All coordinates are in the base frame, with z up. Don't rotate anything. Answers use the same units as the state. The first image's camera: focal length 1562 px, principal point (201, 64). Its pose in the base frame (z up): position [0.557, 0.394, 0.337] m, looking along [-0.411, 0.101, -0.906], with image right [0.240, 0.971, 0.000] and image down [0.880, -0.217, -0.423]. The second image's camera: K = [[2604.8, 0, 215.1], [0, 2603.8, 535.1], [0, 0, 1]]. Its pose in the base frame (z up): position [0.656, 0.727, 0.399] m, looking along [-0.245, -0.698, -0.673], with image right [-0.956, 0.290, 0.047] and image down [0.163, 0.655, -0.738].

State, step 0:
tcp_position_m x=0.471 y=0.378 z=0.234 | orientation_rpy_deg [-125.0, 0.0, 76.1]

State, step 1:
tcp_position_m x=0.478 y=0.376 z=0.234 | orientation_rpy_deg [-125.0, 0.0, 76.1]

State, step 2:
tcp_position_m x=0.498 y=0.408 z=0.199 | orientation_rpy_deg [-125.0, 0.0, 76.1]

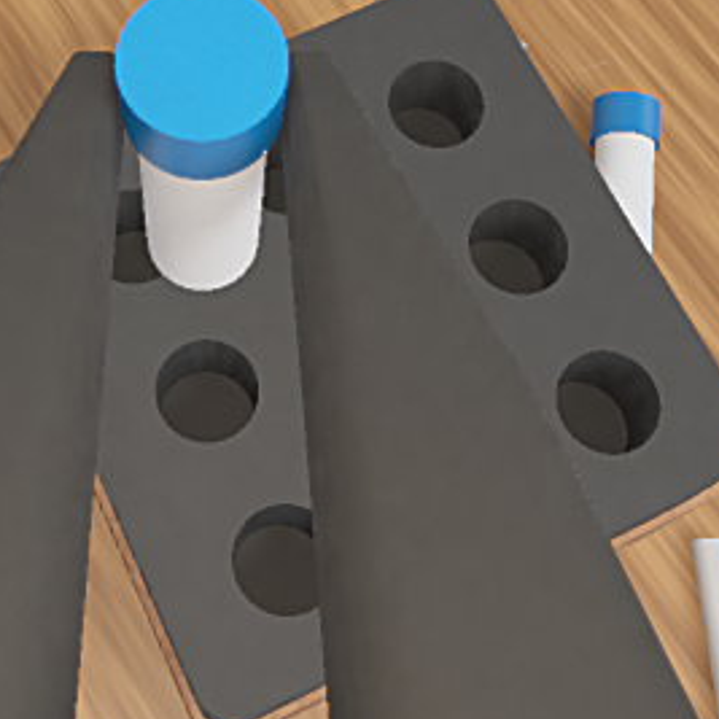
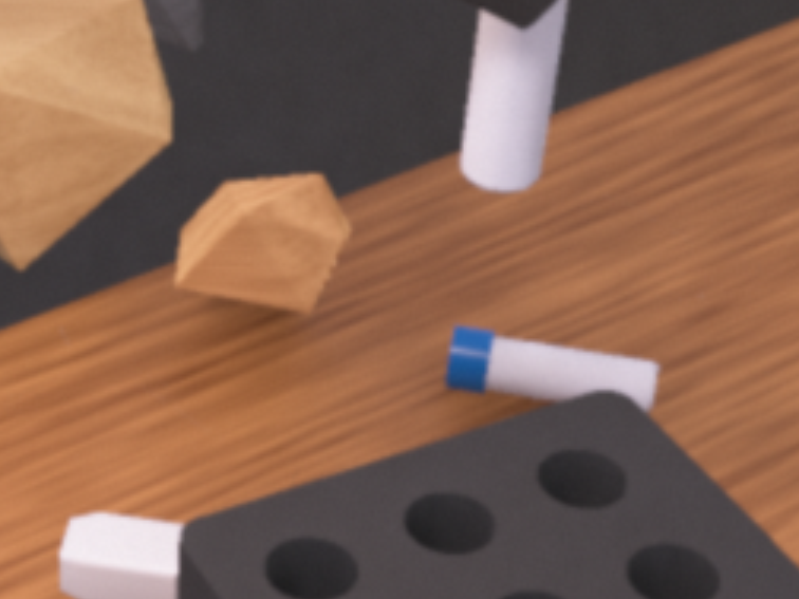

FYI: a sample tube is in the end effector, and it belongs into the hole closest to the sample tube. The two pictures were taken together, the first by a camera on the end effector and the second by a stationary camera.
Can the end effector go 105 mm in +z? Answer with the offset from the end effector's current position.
x=0.000 y=0.000 z=0.105
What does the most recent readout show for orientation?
[-125.0, 0.0, 76.1]
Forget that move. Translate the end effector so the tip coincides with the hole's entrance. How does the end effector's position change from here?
x=0.000 y=0.001 z=-0.076
